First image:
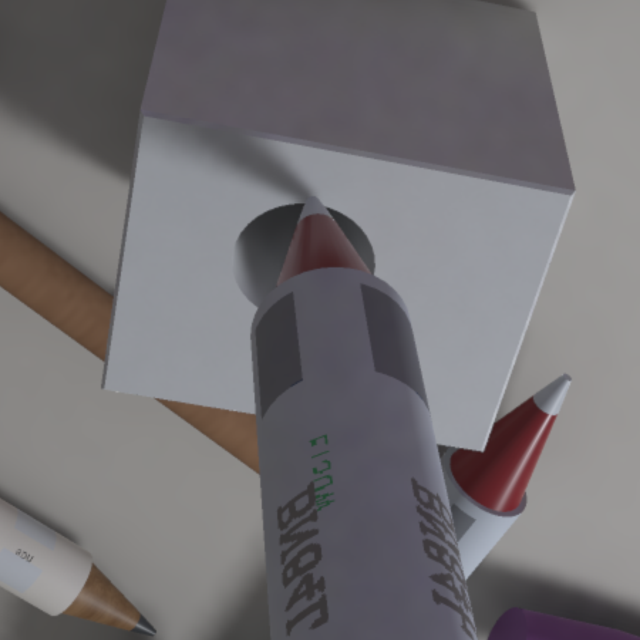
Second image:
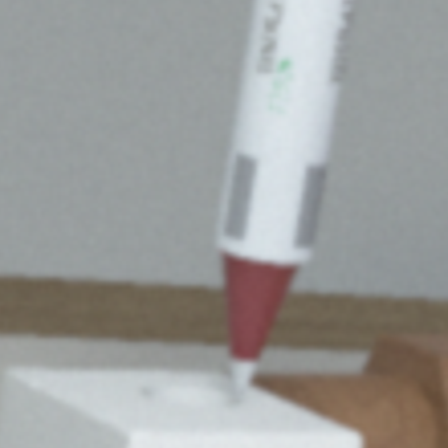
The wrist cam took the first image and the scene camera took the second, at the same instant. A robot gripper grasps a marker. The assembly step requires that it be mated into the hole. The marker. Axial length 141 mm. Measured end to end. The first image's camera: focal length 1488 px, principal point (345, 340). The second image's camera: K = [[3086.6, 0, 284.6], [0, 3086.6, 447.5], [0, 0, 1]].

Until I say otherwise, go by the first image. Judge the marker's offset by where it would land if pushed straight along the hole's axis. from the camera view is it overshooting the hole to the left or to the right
to the right

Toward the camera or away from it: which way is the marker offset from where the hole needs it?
Toward

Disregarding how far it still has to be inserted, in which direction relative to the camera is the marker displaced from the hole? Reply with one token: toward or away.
toward

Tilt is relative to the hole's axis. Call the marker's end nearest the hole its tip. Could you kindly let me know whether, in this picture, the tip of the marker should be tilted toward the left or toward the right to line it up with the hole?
The tip should be tilted toward the right.

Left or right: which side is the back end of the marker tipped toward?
Right
